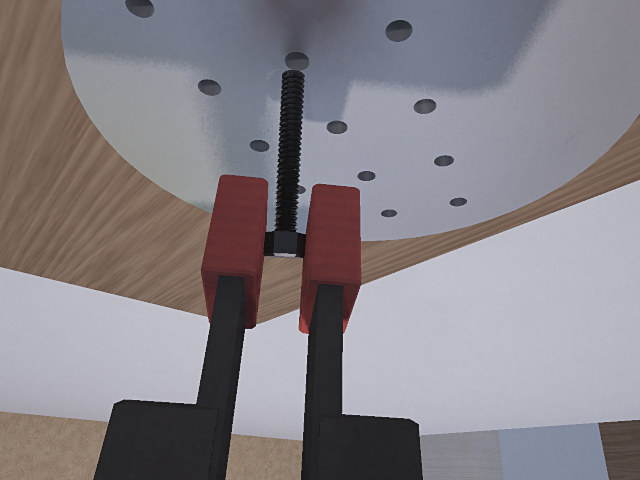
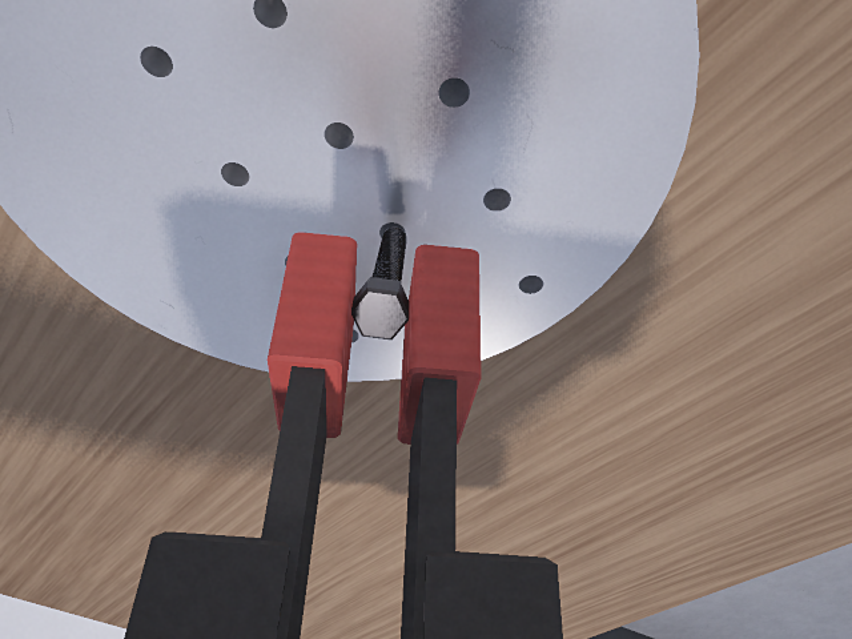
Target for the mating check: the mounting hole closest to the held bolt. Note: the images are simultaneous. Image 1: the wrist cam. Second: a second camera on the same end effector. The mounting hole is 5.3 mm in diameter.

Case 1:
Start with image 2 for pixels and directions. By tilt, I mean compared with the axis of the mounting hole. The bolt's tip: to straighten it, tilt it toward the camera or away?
Toward, by 21°.

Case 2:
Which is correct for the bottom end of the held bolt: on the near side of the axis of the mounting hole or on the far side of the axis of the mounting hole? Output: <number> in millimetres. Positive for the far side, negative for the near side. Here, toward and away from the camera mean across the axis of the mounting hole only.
-0.9

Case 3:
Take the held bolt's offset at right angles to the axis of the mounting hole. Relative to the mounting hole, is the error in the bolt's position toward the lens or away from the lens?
Toward the lens

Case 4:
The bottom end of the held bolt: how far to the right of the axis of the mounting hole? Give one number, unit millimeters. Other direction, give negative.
0.5
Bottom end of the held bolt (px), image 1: (293, 74)
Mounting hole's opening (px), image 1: (297, 61)
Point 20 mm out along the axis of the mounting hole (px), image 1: (291, 138)
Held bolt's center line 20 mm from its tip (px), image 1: (288, 167)
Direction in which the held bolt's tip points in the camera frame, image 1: [0.04, -1.00, 0.09]
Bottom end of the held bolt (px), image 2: (394, 238)
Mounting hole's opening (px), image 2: (392, 233)
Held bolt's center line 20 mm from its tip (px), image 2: (388, 272)
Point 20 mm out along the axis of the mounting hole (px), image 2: (385, 301)
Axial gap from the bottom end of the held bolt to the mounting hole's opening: 2.8 mm
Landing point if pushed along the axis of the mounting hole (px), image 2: (395, 229)
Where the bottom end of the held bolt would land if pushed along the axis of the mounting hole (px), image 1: (294, 64)

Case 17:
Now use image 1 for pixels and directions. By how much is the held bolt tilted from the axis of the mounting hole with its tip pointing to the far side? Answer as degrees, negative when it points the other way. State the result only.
-21

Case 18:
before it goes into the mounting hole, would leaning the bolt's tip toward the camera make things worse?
yes
